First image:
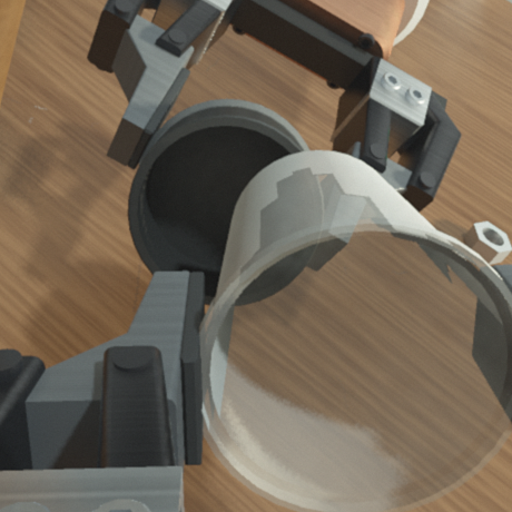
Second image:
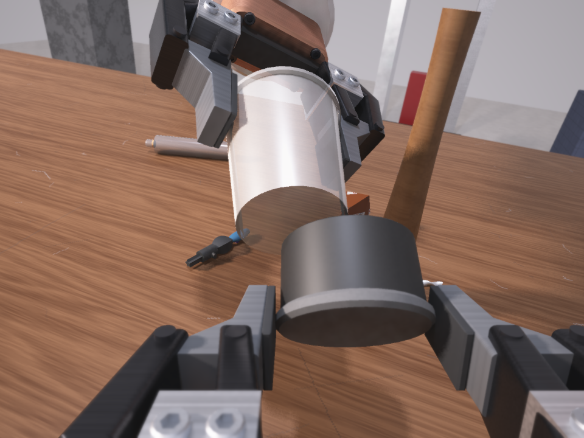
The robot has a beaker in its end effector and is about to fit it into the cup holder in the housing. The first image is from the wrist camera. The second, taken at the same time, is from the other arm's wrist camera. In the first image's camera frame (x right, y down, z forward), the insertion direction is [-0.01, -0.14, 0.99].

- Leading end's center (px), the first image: x=315, y=231
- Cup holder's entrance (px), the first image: x=226, y=213
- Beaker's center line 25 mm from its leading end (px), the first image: x=334, y=291
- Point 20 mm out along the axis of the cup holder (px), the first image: x=224, y=239
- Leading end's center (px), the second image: x=292, y=224
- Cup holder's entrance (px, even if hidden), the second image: x=346, y=248
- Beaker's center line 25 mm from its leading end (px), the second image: x=286, y=167
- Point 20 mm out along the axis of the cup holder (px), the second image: x=342, y=196
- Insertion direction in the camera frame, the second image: [0.00, 0.86, -0.52]
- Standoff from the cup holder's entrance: 5 mm
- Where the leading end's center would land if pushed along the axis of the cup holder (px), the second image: x=292, y=238
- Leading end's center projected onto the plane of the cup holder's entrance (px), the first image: x=313, y=225
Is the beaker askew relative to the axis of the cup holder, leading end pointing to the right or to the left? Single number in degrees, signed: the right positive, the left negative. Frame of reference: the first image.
-1
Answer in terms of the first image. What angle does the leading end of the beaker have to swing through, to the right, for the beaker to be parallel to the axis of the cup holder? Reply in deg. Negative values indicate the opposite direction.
1
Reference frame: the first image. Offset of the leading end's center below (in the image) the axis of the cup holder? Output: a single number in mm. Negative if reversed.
3
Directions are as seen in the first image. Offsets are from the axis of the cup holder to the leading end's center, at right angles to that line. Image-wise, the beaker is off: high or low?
Low
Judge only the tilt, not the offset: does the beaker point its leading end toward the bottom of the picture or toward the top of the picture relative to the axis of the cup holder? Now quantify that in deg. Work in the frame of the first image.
8° up
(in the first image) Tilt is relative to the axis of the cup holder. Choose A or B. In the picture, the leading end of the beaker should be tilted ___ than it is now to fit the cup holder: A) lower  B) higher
A
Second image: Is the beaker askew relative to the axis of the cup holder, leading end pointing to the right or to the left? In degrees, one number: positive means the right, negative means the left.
5
